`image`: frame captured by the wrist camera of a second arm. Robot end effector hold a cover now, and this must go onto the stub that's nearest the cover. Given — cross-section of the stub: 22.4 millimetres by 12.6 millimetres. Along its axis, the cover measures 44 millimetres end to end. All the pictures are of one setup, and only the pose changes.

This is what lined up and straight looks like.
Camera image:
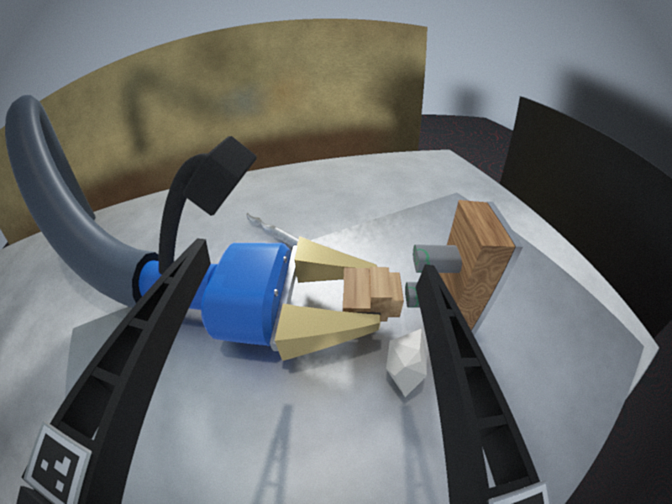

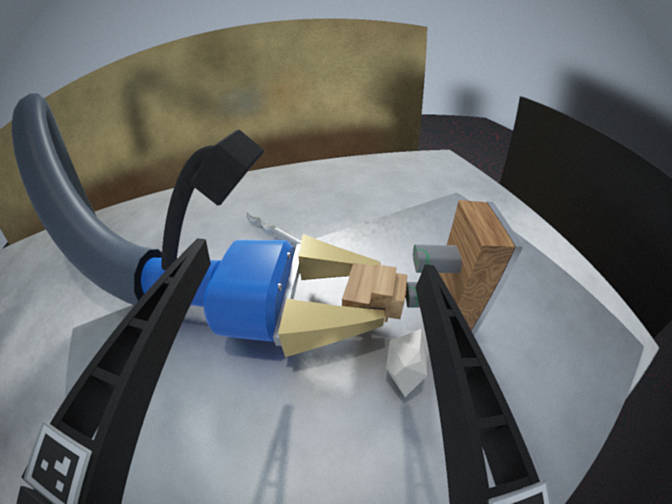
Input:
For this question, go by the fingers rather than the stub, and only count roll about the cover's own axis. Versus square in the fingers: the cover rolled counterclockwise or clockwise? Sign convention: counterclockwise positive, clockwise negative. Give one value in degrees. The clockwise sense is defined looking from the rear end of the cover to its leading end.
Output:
0
